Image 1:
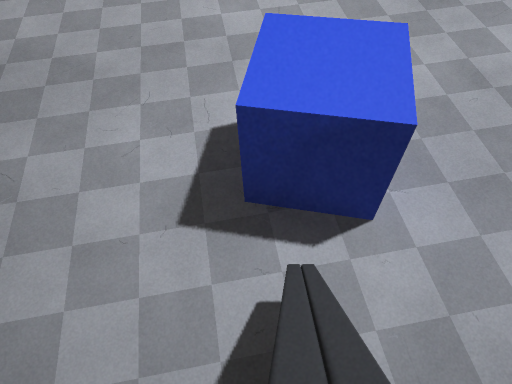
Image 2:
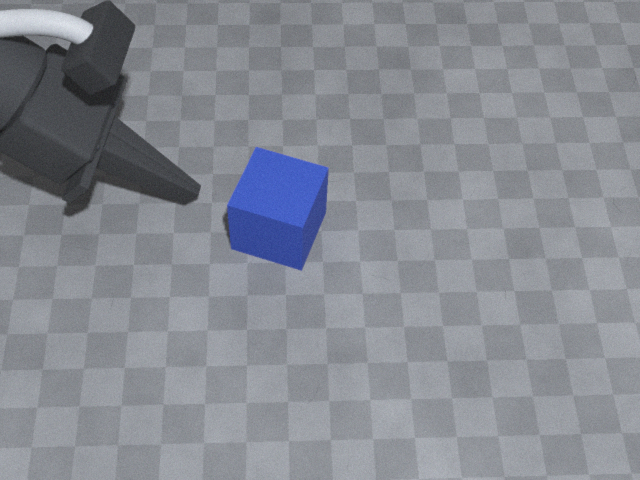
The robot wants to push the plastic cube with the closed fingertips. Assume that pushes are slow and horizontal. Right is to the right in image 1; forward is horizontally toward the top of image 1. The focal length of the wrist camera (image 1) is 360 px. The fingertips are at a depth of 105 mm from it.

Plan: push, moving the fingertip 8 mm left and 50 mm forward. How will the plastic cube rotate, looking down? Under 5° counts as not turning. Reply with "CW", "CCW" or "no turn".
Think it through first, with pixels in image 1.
The push goes from (300, 288) to (269, 158).
In image 1, it goes mostly up.
The center of mass is at (320, 118). Projected to the push's height, it's at (316, 142).
The push's line passes left of the center of mass.
Pushing up, left of the center of mass, turns it clockwise.
Answer: CW

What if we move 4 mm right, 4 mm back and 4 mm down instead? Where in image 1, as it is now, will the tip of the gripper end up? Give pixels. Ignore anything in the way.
(313, 305)
